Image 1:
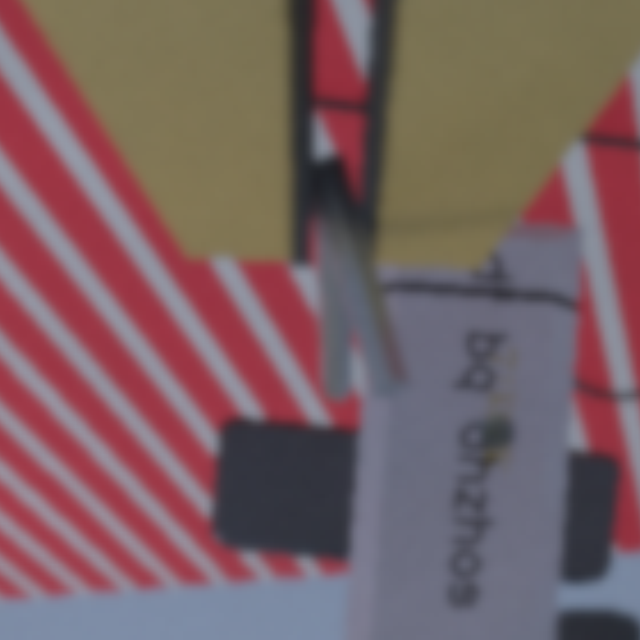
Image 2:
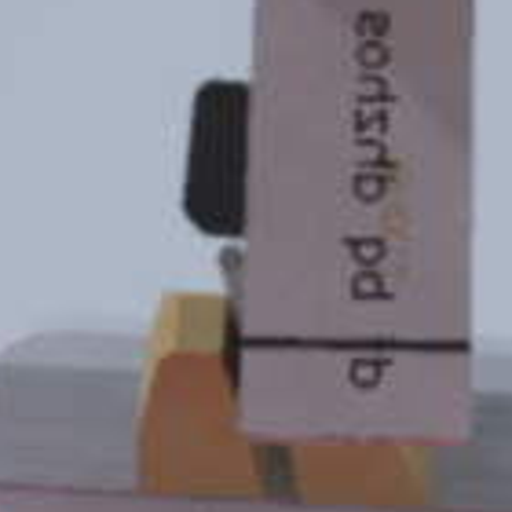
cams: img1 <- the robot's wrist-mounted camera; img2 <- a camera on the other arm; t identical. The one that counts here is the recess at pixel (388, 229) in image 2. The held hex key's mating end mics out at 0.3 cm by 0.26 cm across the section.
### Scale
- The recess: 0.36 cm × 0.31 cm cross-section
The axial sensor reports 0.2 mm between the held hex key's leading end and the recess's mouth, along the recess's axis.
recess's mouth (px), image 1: x=497, y=432
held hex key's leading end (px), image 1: x=337, y=387
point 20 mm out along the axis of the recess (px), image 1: x=517, y=369
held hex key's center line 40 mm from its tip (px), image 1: x=333, y=210
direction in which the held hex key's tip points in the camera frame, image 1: [0.02, 0.11, 0.99]
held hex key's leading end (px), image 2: x=231, y=257
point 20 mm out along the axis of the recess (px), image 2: x=384, y=263
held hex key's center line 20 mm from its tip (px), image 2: x=241, y=295
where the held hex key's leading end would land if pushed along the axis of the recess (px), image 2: x=231, y=256
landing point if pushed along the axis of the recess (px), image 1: x=337, y=387

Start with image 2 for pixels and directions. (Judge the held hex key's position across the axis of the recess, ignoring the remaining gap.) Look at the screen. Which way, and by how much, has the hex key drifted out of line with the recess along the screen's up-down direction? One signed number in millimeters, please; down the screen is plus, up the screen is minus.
+2.7 mm

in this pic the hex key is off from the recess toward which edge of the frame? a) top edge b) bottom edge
b

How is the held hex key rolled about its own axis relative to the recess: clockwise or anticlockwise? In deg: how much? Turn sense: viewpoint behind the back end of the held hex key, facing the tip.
Unclear from this view: probably between 1 deg clockwise and 27 deg anticlockwise. A closer look or another angle would help.

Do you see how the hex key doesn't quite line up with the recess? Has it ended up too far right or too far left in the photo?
It's ended up too far left.

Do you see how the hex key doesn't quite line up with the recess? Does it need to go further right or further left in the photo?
It needs to go further right.

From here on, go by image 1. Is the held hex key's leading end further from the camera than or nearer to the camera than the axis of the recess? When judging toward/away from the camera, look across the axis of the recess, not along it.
further

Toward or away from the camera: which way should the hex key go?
Toward the camera
